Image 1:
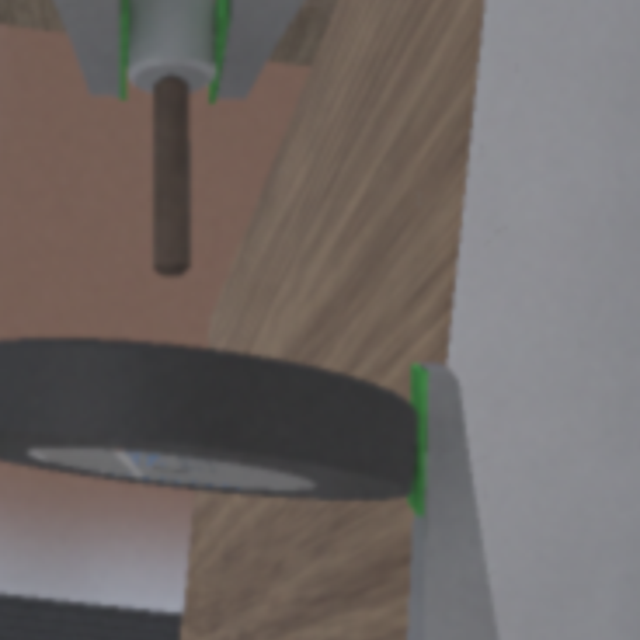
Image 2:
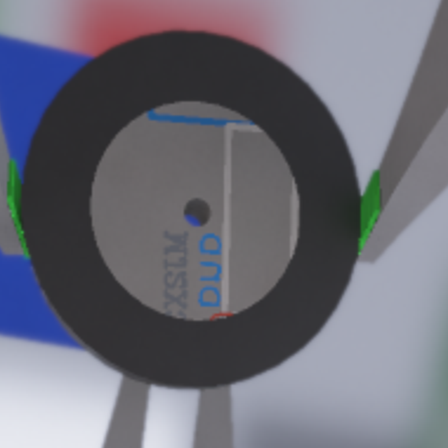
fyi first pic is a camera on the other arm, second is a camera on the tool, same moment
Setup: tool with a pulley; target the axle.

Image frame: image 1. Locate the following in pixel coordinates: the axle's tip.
[171, 273]

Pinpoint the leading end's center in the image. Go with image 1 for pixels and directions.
[180, 390]

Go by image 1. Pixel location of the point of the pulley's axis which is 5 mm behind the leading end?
[175, 432]

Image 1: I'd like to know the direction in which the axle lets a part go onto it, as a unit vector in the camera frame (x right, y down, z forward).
[0.00, -1.00, 0.06]

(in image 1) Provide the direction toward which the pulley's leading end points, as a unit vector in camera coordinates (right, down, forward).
[0.12, -0.99, 0.09]

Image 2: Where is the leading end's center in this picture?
[188, 228]

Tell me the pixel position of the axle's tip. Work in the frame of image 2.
[187, 306]

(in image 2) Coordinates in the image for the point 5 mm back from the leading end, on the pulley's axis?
[192, 220]

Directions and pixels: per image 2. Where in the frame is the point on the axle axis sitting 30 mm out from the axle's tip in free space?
[195, 261]

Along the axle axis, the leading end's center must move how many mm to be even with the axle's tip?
11.4 mm

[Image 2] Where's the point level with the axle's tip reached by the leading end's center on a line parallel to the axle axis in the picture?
[185, 248]

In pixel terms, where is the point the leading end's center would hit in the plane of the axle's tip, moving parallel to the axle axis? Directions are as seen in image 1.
[180, 294]

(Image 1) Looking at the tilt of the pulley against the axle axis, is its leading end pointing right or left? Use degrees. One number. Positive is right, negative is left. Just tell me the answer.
6.6

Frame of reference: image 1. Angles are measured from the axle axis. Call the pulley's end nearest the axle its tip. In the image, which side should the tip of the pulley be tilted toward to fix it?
Left

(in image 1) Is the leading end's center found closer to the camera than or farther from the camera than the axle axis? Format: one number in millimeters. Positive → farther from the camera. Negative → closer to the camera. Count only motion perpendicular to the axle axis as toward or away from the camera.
10.5

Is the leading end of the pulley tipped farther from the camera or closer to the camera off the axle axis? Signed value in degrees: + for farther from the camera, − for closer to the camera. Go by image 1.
1.9

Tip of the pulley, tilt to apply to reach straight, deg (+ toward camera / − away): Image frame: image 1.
1.9°
